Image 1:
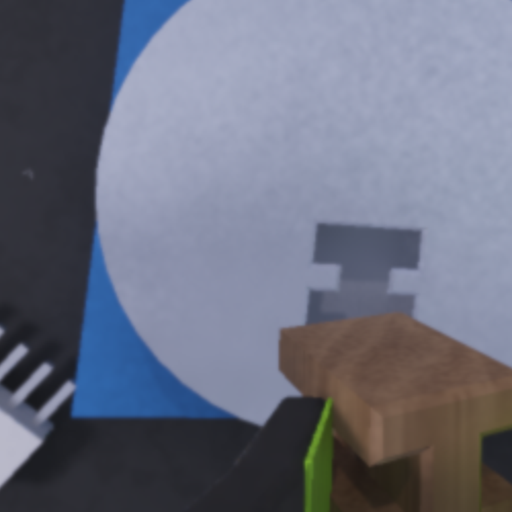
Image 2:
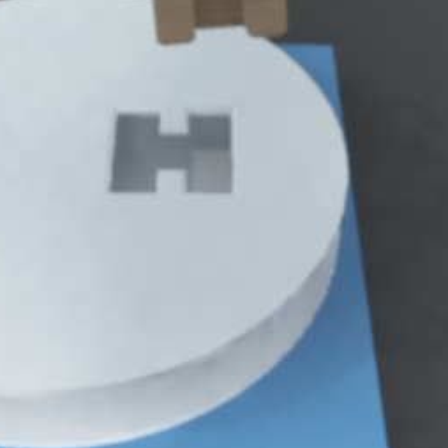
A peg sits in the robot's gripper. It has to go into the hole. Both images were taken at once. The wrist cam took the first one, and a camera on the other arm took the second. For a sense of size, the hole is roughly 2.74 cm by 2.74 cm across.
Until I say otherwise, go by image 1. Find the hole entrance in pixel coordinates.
(365, 281)
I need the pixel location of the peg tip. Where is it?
(339, 383)
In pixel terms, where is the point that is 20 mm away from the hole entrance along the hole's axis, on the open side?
(373, 303)
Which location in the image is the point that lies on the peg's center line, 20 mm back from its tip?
(383, 422)
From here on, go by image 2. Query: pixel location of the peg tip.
(216, 22)
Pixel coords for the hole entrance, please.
(172, 147)
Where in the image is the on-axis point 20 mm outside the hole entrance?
(171, 79)
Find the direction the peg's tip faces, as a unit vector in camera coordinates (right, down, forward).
[0.06, 0.89, 0.46]
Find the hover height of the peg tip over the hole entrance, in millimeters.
40.7
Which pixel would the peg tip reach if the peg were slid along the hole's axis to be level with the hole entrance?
(214, 171)
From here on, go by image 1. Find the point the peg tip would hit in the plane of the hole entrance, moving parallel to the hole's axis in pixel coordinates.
(330, 317)
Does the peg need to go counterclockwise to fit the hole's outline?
No
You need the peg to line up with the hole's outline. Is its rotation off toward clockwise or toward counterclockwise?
It's off toward counterclockwise.
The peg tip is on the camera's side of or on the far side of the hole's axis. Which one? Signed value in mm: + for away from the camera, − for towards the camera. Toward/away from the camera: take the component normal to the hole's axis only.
6.3
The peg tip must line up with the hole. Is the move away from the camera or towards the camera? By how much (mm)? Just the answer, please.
6.3 mm towards
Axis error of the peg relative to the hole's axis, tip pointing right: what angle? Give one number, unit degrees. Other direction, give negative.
-18
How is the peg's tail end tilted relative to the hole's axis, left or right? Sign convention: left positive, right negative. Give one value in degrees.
-18
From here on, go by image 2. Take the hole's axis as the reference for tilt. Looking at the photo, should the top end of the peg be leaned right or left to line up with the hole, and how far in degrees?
Right, 4°
